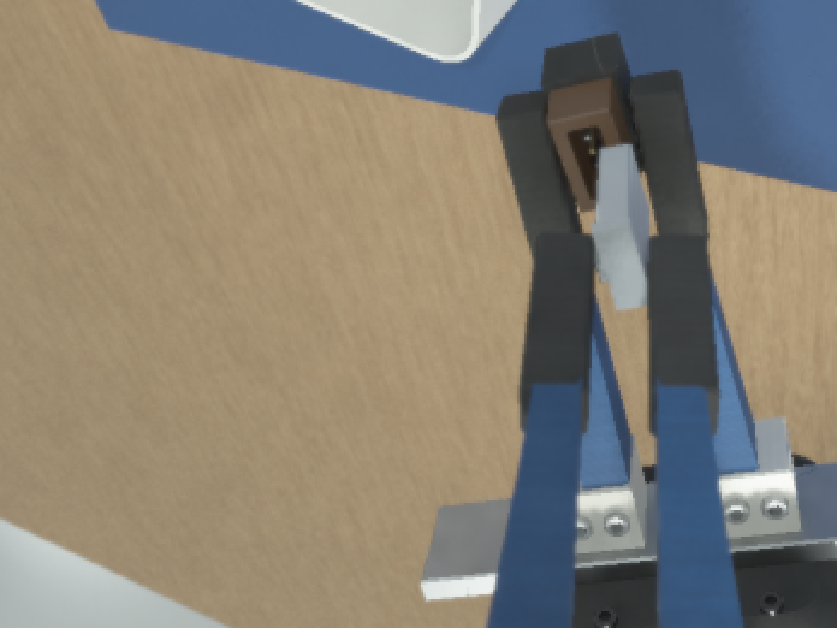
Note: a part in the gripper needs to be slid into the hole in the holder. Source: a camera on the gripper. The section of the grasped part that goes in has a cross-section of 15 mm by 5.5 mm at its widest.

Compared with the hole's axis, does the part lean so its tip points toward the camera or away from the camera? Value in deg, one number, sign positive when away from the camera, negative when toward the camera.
0
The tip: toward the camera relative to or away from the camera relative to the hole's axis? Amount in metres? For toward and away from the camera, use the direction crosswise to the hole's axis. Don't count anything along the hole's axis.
away, 0.0005 m
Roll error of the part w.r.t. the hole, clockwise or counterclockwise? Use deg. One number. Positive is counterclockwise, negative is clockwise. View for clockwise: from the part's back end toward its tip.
-2
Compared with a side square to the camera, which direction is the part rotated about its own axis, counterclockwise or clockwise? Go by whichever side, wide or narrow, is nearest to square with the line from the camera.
counterclockwise
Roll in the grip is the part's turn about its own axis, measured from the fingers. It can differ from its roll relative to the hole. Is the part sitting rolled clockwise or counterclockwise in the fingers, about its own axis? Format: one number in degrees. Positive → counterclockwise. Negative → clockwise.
14
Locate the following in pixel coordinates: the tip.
x=625, y=180
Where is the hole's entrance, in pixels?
x=594, y=163
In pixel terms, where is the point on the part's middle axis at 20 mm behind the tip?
x=623, y=255
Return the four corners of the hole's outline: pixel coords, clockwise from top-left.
x=565, y=132, x=598, y=124, x=622, y=193, x=590, y=200
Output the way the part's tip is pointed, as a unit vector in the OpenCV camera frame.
[0.02, -0.53, 0.85]
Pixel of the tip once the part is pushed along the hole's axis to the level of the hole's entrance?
x=625, y=166
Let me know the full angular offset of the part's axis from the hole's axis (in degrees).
0°
